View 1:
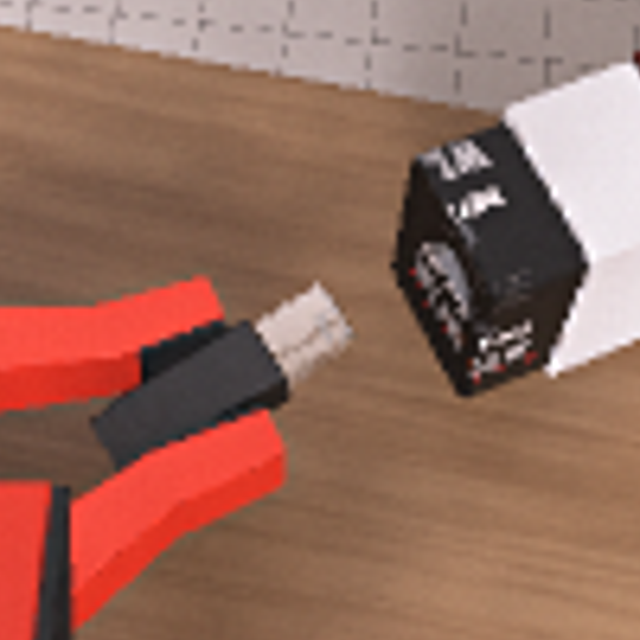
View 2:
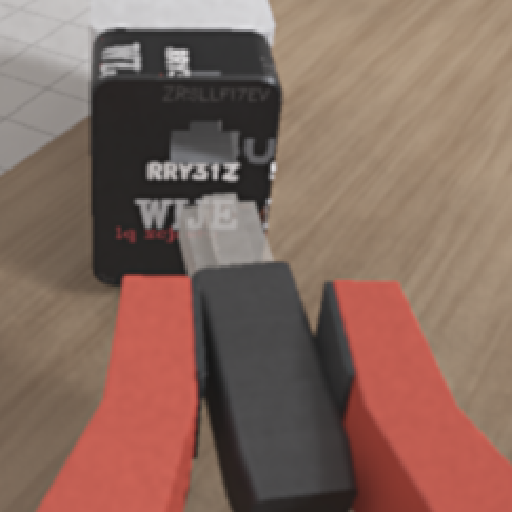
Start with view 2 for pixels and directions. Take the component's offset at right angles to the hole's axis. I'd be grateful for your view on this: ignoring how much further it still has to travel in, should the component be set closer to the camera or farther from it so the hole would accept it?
farther

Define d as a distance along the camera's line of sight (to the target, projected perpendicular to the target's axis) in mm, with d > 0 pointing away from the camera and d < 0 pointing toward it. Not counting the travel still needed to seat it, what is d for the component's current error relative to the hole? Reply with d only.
-2

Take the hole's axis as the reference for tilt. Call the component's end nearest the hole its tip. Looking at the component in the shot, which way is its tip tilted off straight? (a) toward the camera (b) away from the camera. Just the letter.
a

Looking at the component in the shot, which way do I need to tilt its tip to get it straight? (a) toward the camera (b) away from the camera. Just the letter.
b

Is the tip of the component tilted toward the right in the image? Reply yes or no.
no

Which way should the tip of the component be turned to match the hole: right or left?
Right

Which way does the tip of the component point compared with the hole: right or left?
Left
